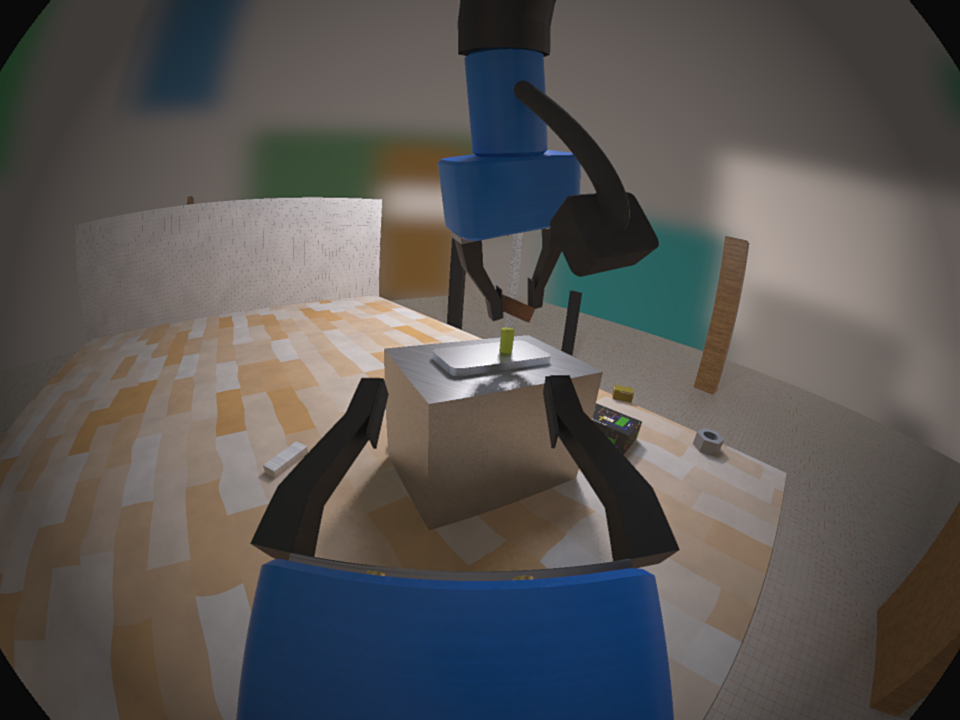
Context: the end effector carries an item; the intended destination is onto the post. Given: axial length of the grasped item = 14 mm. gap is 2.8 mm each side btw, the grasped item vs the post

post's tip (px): [508, 329]
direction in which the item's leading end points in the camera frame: [-0.40, 0.90, 0.18]
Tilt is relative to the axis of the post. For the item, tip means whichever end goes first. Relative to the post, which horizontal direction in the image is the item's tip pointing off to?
Left
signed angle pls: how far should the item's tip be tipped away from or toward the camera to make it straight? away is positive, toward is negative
+11°
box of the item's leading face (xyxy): [496, 308, 529, 323]
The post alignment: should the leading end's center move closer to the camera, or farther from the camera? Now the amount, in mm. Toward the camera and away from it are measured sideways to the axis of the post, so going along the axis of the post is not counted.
Unclear from this view: probably between 9.0 mm closer and 6.0 mm farther. A closer look or another angle would help.
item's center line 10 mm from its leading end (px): [517, 305]
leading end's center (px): [513, 315]
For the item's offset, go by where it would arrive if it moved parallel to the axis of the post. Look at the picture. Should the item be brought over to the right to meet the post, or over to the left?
left
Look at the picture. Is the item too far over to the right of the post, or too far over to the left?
right
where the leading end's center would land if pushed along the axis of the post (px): [511, 330]
